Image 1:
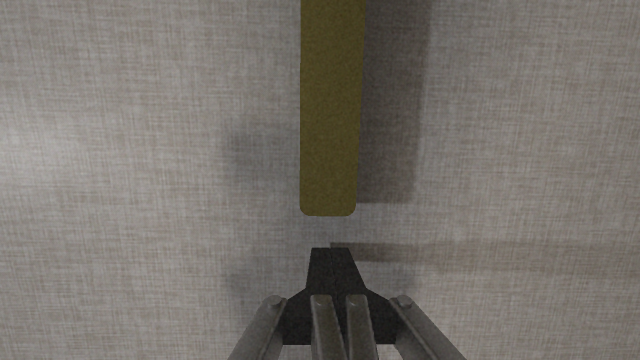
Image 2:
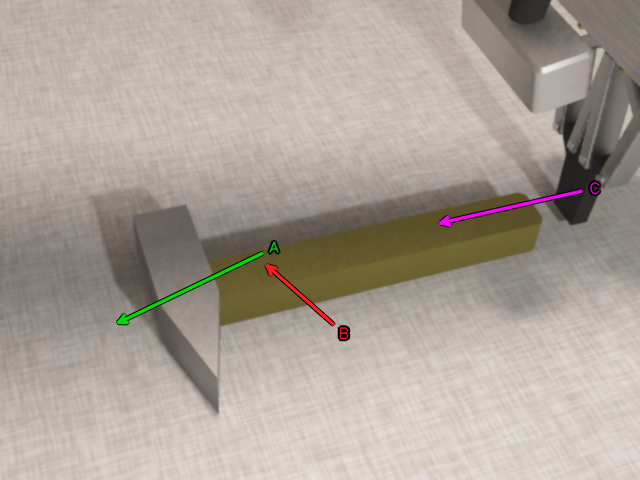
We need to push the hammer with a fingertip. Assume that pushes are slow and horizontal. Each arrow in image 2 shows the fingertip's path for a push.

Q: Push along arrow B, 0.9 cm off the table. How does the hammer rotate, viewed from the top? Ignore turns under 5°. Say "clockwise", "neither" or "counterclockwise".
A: counterclockwise
